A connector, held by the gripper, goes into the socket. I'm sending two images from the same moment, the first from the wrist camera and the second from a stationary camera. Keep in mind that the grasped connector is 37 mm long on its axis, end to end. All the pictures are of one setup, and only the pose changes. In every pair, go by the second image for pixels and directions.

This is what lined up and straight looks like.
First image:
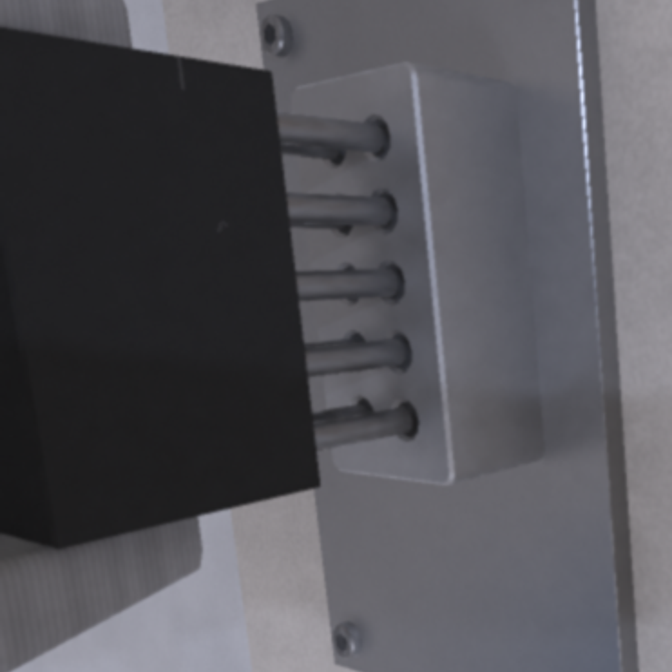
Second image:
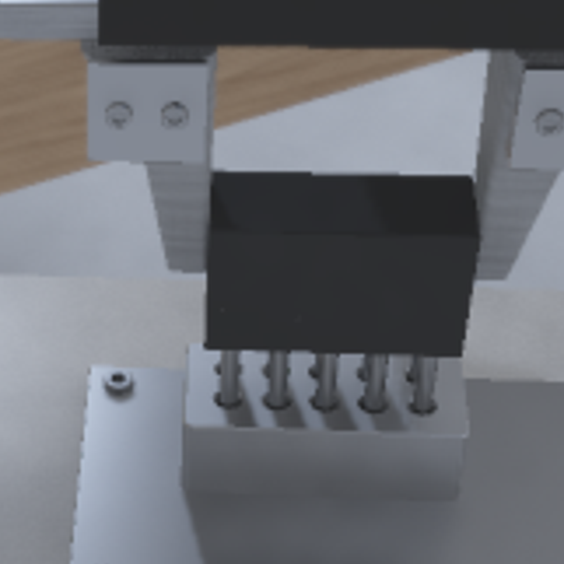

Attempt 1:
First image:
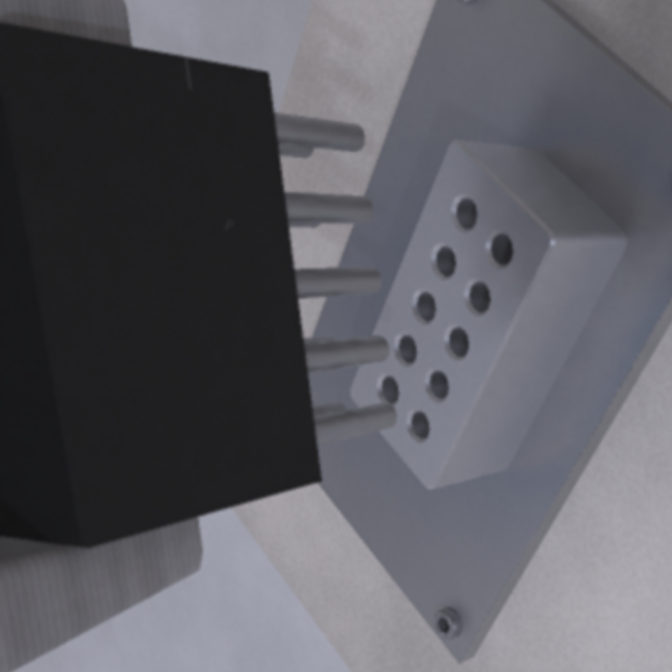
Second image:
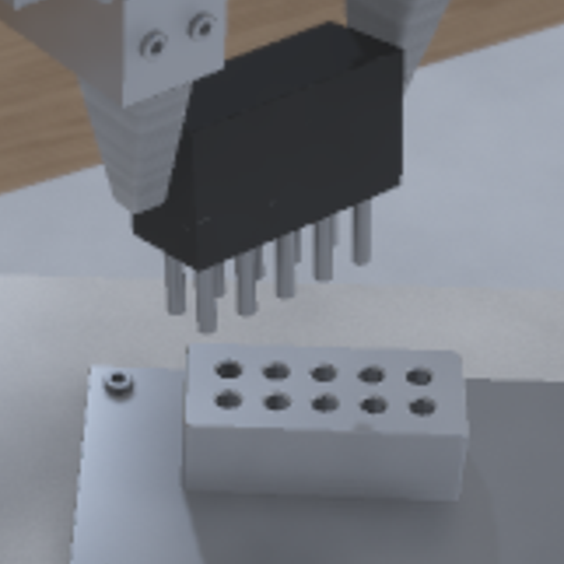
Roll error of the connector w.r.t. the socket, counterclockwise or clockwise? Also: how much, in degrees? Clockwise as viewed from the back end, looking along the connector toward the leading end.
counterclockwise, 39°

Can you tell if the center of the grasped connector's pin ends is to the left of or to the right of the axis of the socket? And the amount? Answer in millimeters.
left, 10.3 mm

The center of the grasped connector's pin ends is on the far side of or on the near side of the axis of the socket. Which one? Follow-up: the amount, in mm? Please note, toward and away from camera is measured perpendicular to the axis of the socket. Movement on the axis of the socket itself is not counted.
far side, 1.5 mm

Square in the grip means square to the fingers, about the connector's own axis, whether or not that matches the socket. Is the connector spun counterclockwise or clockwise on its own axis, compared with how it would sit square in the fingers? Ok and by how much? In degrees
0°
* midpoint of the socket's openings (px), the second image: (323, 387)
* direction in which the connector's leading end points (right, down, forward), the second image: [0.12, 0.81, 0.57]
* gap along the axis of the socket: 19.3 mm

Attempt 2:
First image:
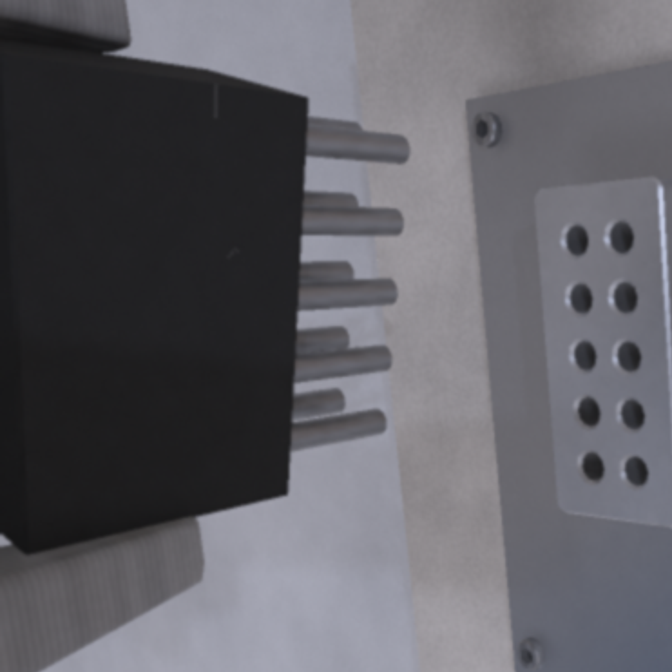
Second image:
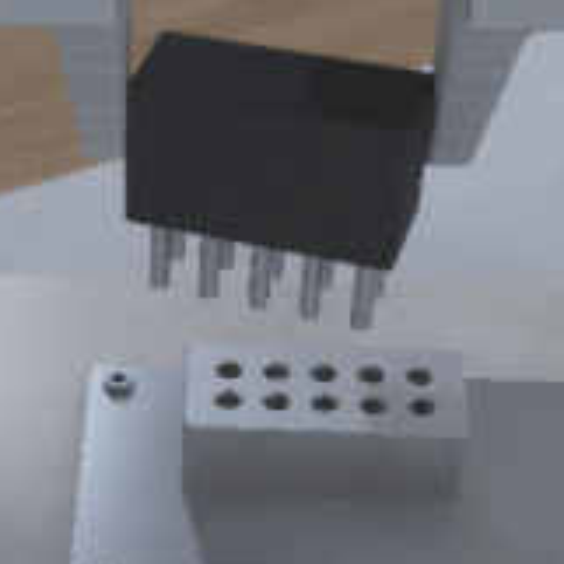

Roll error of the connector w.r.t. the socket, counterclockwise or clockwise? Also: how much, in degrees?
clockwise, 16°

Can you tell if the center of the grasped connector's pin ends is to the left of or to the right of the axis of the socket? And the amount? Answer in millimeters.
left, 10.7 mm

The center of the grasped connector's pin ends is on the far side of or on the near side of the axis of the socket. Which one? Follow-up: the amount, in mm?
near side, 11.4 mm

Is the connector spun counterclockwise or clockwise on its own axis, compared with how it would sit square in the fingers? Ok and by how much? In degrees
clockwise, 16°
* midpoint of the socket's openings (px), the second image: (323, 387)
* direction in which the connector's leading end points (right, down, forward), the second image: [0.05, 0.74, 0.68]
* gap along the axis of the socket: 28.1 mm
